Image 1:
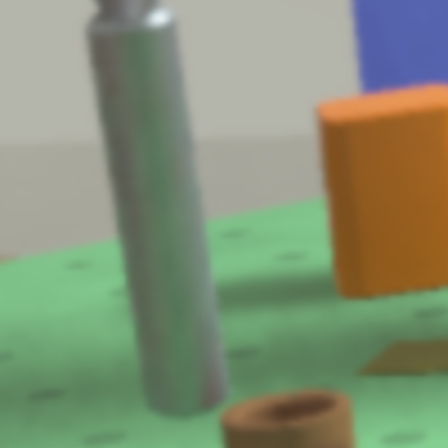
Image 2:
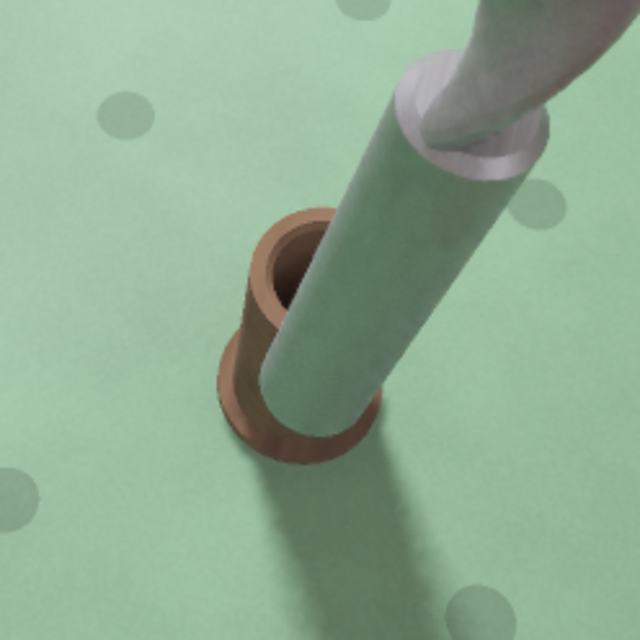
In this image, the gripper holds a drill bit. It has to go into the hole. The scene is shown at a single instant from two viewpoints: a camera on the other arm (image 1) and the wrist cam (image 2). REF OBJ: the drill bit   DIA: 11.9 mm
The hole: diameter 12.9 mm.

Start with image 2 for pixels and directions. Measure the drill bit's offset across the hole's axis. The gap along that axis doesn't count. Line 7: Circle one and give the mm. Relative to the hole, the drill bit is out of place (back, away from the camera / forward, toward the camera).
Forward, toward the camera, 14.4 mm
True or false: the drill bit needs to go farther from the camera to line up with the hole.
True
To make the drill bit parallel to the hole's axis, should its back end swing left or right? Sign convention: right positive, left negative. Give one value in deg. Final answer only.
-6
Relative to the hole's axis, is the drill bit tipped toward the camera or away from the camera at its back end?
Away
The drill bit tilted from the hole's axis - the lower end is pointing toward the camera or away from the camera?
Toward
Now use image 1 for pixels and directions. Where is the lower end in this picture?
(189, 406)
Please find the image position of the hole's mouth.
(284, 408)
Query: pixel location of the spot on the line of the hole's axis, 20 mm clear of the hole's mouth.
(267, 265)
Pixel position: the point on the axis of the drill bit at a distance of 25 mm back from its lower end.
(162, 234)
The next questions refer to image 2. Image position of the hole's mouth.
(329, 275)
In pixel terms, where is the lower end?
(311, 388)
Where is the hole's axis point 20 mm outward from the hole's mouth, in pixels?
(353, 187)
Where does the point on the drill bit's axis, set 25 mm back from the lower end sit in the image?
(371, 285)
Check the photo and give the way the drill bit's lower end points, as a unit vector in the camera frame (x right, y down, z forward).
[-0.11, 0.49, 0.86]
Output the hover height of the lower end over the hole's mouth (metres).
0.0007
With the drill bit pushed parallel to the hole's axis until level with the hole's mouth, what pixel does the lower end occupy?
(310, 391)
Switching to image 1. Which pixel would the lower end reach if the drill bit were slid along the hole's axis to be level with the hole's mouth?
(189, 410)
